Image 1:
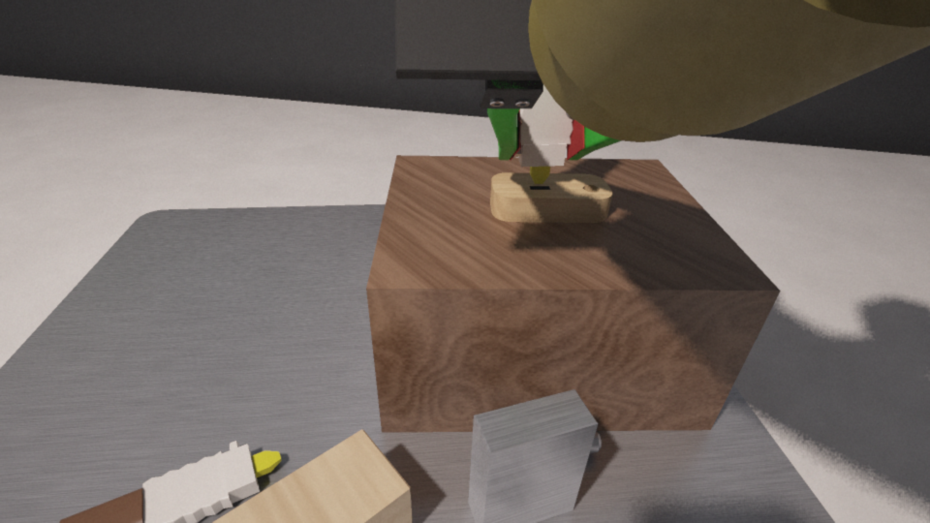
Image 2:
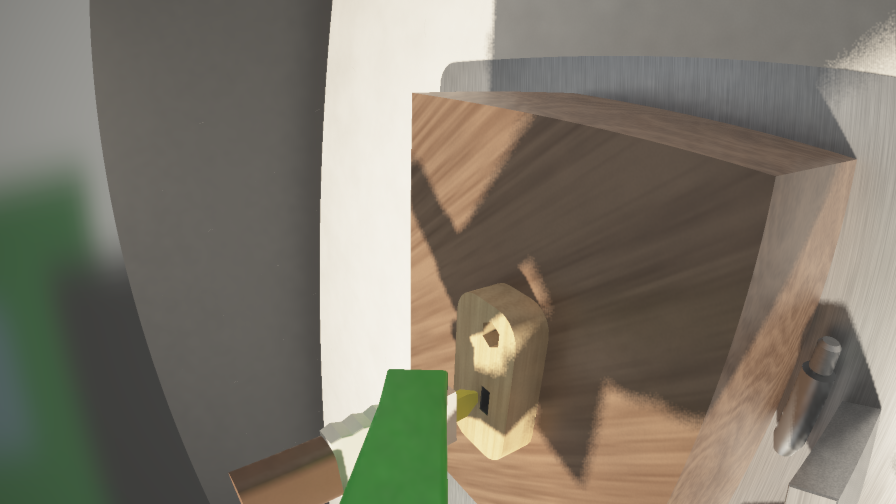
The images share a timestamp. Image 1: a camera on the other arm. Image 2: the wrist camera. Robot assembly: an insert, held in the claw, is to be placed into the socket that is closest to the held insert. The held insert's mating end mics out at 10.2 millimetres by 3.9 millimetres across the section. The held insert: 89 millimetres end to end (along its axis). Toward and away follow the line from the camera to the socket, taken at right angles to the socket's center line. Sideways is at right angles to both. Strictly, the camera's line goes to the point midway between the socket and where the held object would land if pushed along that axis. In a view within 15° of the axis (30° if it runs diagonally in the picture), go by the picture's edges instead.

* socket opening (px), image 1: (539, 187)
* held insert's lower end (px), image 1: (538, 183)
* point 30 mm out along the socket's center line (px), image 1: (546, 133)
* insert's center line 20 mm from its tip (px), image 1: (542, 149)
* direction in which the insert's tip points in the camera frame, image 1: [0.00, 0.78, 0.62]
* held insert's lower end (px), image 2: (476, 396)
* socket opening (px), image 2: (484, 400)
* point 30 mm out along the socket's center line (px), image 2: (411, 430)
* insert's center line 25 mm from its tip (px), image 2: (419, 425)
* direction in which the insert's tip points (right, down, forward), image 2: [0.79, -0.24, 0.57]
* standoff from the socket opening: 0.8 mm
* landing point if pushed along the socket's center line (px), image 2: (478, 395)
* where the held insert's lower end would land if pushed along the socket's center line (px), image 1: (538, 184)
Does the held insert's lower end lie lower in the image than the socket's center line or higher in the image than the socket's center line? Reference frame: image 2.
higher
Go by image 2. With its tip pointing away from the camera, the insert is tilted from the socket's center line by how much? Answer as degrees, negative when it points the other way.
2
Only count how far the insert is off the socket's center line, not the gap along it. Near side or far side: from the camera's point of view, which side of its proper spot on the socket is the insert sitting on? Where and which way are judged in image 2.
Far side
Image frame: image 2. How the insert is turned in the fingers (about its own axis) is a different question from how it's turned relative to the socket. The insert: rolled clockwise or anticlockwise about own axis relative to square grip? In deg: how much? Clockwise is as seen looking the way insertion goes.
0°
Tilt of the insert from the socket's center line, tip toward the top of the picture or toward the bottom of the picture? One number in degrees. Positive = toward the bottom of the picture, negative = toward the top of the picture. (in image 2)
-4
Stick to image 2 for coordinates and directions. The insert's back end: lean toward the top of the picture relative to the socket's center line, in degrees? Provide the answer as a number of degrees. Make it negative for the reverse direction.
-4
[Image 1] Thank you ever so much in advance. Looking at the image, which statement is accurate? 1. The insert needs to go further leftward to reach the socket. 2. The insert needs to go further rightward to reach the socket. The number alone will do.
2
